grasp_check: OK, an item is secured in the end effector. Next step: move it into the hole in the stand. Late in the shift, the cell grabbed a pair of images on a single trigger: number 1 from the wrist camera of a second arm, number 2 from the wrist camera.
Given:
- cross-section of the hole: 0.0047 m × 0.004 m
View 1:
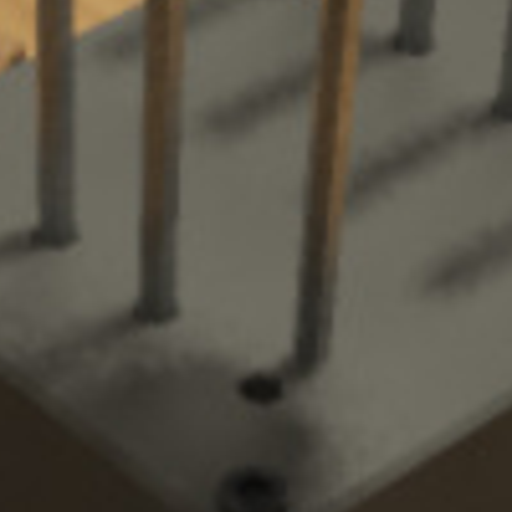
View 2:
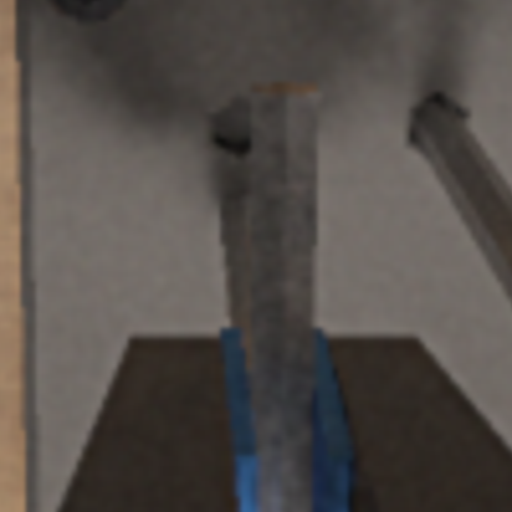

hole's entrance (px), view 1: (261, 386)
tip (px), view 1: (310, 354)
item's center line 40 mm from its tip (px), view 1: (340, 15)
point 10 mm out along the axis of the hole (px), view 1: (266, 306)
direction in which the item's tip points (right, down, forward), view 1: [-0.07, 0.62, 0.78]
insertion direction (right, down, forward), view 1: [-0.06, 0.64, 0.77]
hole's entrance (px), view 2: (239, 129)
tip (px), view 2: (241, 216)
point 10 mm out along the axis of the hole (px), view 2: (247, 158)
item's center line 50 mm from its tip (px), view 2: (270, 416)
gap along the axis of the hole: 0 mm
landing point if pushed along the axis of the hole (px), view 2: (241, 215)
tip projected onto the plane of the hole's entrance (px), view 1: (310, 356)

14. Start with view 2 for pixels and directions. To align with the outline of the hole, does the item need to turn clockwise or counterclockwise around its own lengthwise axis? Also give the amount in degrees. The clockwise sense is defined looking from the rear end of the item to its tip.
0°

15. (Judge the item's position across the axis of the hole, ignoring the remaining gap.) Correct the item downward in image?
No

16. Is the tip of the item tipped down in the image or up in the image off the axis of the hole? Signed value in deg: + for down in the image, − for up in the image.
1

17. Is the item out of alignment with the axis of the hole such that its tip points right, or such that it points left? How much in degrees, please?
right, 1°

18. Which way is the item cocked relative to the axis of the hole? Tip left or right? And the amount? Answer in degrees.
right, 1°

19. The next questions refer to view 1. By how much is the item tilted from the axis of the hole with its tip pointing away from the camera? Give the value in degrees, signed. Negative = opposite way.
1
